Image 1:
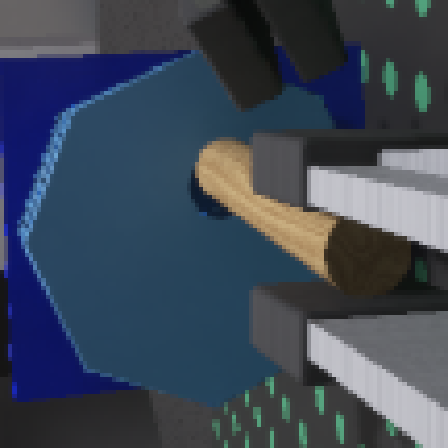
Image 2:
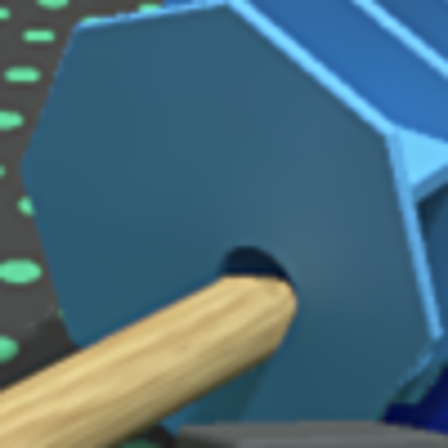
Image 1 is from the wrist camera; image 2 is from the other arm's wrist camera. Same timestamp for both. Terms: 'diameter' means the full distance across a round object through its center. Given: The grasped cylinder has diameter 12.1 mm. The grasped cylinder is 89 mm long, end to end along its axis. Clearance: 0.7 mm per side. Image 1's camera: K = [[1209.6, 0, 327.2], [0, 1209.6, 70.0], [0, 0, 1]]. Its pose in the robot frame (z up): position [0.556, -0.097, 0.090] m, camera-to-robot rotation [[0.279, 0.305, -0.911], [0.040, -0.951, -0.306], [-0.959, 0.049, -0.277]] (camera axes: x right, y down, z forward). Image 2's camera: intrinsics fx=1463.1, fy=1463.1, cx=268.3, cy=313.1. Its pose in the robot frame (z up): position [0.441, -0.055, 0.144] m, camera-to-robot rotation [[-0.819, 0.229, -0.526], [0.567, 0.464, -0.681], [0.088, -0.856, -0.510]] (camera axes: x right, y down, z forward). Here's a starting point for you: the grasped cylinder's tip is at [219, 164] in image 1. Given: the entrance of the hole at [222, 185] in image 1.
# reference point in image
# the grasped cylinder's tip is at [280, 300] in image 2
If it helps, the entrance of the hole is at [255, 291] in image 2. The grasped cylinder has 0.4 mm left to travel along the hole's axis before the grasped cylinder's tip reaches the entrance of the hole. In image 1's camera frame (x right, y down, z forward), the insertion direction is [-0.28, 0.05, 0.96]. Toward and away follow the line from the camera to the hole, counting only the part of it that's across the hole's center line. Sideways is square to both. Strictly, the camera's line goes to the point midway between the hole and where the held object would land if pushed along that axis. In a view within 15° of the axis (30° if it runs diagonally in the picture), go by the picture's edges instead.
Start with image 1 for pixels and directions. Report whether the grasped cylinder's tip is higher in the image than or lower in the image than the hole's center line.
higher
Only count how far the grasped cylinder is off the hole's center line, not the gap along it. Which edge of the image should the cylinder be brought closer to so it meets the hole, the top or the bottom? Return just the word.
bottom
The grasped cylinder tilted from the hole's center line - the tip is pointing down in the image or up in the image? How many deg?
up, 6.1 deg
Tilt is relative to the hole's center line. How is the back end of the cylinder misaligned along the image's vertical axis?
Tilted down
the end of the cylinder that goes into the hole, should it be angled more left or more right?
right
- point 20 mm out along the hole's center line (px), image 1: [243, 189]
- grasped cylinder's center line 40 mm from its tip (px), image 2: [60, 420]
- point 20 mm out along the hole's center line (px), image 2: [166, 349]
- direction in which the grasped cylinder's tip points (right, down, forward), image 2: [0.65, -0.36, 0.67]
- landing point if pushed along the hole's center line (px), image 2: [282, 299]
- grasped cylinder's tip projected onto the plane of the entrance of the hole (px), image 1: [218, 164]
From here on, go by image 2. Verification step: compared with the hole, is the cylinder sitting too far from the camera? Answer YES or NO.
NO
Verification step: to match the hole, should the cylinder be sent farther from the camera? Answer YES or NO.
YES
